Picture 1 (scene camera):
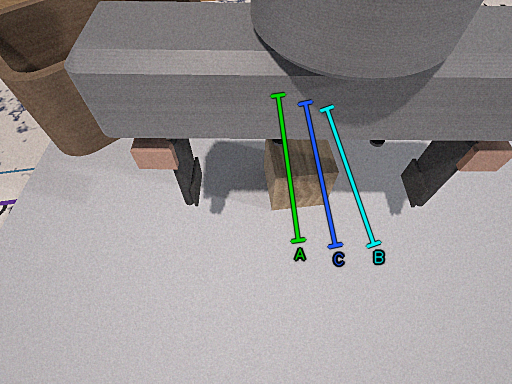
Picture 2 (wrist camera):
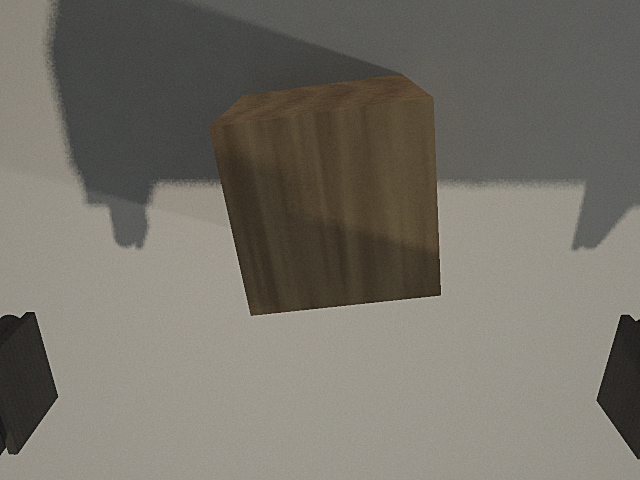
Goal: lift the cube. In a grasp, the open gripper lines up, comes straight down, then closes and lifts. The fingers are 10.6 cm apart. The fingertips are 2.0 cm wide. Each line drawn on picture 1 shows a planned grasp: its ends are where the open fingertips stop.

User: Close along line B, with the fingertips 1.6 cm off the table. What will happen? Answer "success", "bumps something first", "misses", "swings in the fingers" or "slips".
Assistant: misses
